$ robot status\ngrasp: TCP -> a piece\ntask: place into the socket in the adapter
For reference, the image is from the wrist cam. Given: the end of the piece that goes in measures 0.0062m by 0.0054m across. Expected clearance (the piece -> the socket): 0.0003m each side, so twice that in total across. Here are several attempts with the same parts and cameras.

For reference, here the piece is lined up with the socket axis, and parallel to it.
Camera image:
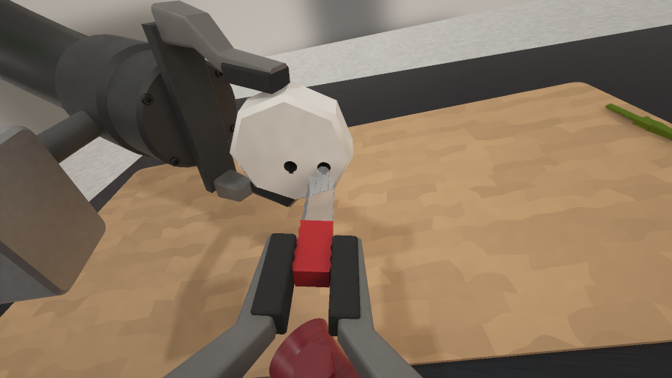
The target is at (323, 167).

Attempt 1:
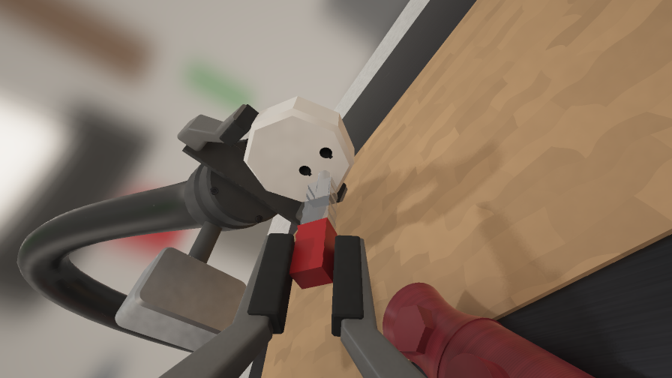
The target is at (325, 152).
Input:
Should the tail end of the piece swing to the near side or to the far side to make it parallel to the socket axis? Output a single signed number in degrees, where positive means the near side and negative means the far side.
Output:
-2.1
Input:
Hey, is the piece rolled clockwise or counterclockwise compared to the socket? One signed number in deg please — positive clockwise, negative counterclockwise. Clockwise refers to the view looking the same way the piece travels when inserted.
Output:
22.2
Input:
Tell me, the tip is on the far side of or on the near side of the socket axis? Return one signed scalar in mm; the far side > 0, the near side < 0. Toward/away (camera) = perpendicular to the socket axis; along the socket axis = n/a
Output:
3.9
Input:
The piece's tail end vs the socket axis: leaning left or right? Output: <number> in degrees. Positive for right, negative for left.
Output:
0.0
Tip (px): (324, 175)
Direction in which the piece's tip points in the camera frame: [0.04, -0.61, 0.79]

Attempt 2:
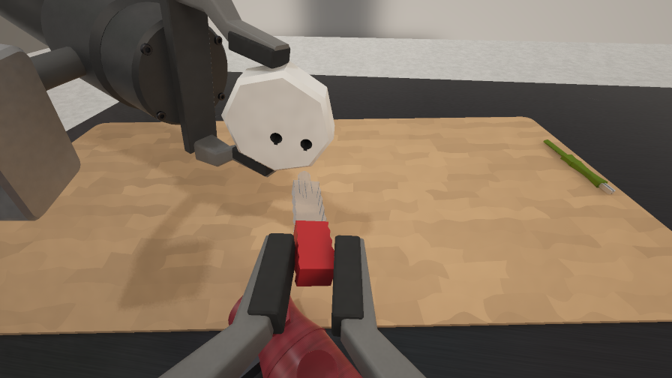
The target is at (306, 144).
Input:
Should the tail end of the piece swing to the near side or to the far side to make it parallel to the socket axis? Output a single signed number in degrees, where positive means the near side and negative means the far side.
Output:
-5.9
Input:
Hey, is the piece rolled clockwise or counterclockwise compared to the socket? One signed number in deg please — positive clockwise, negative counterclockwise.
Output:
-0.4
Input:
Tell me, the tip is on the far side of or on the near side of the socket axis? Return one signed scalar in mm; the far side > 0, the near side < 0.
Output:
2.0
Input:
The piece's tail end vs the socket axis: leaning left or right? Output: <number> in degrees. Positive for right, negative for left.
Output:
9.9
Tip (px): (304, 175)
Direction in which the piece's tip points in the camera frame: [-0.16, -0.60, 0.79]

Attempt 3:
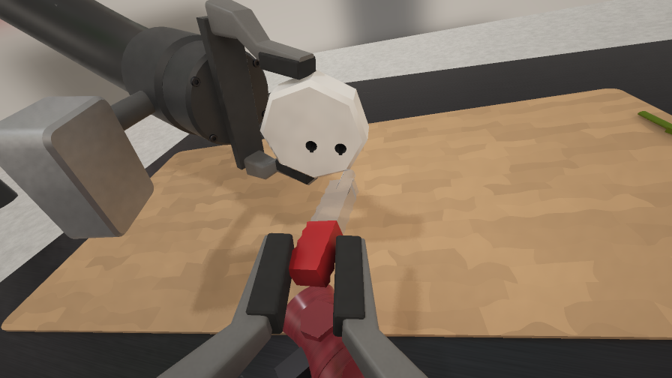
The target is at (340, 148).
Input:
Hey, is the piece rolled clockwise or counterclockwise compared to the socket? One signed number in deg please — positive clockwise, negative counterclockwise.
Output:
-20.4
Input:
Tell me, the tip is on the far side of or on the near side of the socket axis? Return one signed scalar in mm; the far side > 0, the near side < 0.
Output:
-2.3
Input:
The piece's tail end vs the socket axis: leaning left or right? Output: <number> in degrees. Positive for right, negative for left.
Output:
-7.9
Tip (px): (349, 173)
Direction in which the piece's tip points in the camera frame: [0.28, -0.62, 0.74]

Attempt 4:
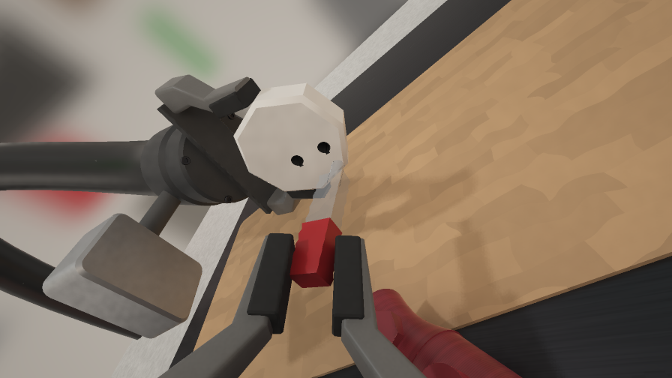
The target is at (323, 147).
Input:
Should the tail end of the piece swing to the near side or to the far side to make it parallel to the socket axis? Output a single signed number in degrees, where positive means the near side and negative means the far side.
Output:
6.4
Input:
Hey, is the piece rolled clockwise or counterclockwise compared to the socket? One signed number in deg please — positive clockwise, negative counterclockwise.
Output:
2.3
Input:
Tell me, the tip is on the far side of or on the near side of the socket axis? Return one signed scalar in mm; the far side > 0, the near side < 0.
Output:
0.5
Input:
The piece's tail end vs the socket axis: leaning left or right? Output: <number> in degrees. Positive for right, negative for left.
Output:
-7.7
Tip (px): (338, 164)
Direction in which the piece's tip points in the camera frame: [0.17, -0.71, 0.68]

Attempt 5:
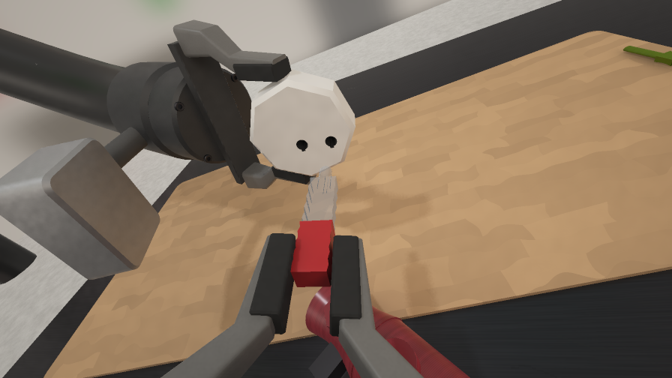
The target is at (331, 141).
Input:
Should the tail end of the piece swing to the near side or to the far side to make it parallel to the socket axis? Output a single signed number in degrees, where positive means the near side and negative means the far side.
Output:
0.4
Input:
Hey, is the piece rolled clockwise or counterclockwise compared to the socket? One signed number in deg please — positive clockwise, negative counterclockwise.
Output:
1.8
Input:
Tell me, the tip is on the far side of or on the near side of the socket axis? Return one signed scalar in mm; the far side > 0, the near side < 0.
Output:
0.7
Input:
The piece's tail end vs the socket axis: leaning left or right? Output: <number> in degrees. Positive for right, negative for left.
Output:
-1.3
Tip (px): (326, 170)
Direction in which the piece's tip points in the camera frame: [0.06, -0.65, 0.76]

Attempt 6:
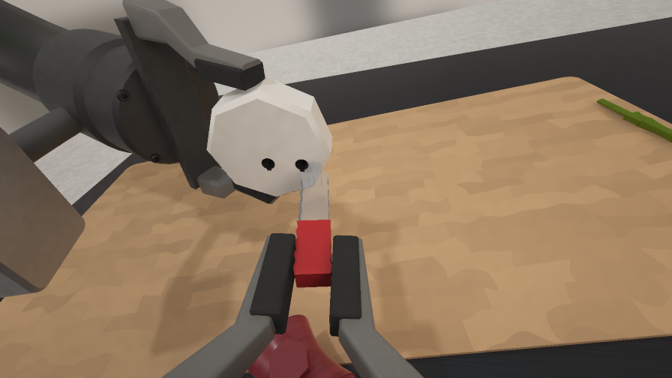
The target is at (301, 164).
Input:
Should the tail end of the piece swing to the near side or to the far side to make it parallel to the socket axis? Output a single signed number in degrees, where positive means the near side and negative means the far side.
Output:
2.2
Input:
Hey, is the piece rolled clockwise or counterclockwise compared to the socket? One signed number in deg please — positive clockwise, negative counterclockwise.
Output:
0.0
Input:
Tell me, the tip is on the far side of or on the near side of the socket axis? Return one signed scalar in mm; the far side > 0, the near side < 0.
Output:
-3.0
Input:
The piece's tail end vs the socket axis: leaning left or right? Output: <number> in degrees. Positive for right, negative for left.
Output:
4.7
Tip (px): (315, 165)
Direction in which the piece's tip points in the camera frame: [-0.04, -0.70, 0.71]

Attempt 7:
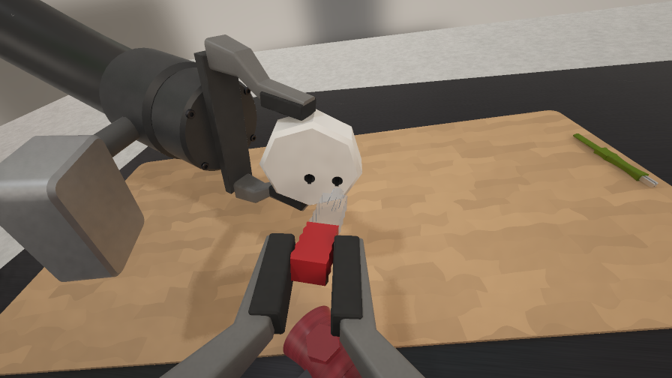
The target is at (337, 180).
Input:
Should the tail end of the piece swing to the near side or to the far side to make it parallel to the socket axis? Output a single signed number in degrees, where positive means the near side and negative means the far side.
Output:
-15.0
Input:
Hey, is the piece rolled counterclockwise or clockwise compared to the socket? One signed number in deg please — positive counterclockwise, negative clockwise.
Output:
4.3
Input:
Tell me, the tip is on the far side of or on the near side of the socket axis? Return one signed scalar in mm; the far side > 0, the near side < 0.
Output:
-9.7
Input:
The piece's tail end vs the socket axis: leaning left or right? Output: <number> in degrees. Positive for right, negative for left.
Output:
-8.4
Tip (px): (337, 192)
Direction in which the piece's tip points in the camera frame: [0.17, -0.42, 0.89]
